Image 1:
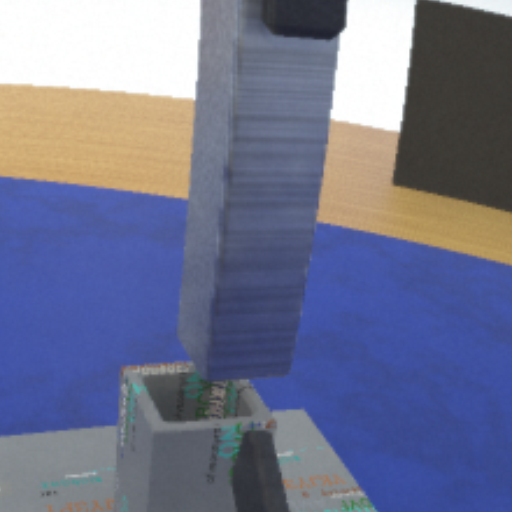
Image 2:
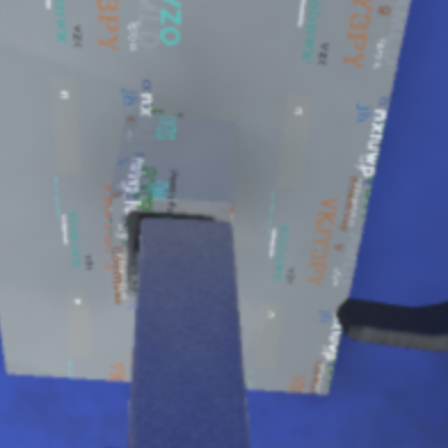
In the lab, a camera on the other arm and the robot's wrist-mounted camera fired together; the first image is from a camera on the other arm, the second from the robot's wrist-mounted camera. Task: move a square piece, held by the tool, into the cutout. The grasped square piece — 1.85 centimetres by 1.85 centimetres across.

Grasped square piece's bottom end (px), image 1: (232, 356)
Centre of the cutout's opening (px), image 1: (196, 391)
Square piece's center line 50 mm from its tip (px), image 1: (260, 111)
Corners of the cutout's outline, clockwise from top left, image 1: (139, 372), (224, 365), (256, 412), (165, 421)
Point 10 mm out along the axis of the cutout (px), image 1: (201, 349)
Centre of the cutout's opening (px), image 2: (170, 257)
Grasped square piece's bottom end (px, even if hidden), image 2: (185, 259)
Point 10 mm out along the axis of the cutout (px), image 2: (167, 281)
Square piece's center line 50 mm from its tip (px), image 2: (186, 416)
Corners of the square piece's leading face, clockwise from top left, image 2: (145, 219), (228, 223), (222, 296), (145, 293)
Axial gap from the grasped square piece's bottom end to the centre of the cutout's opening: 10 mm
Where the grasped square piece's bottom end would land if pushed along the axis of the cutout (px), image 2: (187, 235)
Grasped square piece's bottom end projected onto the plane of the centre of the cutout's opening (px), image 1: (226, 398)
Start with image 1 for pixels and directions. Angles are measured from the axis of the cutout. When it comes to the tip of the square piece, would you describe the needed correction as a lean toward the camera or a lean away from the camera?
Toward
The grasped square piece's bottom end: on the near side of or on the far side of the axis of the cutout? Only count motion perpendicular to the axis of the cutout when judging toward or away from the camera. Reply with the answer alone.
Near side
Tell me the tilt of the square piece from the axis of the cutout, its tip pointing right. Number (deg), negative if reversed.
-1
